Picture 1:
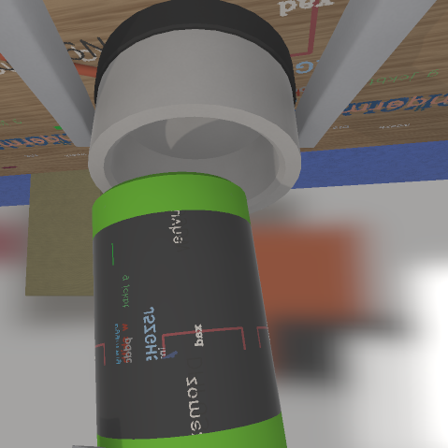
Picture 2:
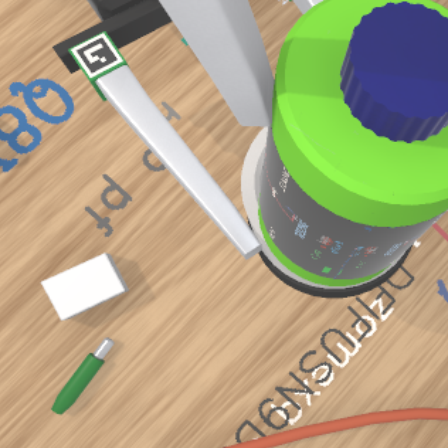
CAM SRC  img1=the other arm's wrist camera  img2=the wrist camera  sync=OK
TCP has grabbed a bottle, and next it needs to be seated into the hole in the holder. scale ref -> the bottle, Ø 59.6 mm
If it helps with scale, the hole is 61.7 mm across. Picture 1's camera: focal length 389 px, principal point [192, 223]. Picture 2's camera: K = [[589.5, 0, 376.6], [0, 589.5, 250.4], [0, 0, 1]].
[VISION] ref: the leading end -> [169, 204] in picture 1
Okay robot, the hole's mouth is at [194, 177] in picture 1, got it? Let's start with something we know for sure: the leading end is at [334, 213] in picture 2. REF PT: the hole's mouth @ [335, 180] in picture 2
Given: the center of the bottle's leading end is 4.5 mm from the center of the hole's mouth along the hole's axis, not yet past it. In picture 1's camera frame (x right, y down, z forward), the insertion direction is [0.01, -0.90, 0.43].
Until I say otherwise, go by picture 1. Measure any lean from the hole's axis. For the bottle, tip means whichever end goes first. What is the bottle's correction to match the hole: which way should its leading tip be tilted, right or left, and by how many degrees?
Right, 7 degrees

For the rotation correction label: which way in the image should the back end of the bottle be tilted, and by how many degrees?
Left, 7°

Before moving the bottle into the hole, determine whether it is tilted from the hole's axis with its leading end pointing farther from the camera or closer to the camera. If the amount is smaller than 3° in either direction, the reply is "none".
closer

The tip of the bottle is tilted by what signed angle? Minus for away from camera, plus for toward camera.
+6°

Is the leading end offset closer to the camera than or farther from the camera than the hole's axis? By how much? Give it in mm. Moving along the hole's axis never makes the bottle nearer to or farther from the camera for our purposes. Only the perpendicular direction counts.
farther, 13.3 mm

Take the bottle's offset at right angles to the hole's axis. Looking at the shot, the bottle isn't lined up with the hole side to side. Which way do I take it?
Right

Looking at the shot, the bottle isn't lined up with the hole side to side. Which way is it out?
Left
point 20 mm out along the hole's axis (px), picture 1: [194, 226]
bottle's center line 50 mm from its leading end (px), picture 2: [361, 162]
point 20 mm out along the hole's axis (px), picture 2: [336, 159]
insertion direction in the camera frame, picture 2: [-0.08, 0.29, 0.95]
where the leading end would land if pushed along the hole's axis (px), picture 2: [334, 217]
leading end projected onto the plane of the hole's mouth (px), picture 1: [170, 194]
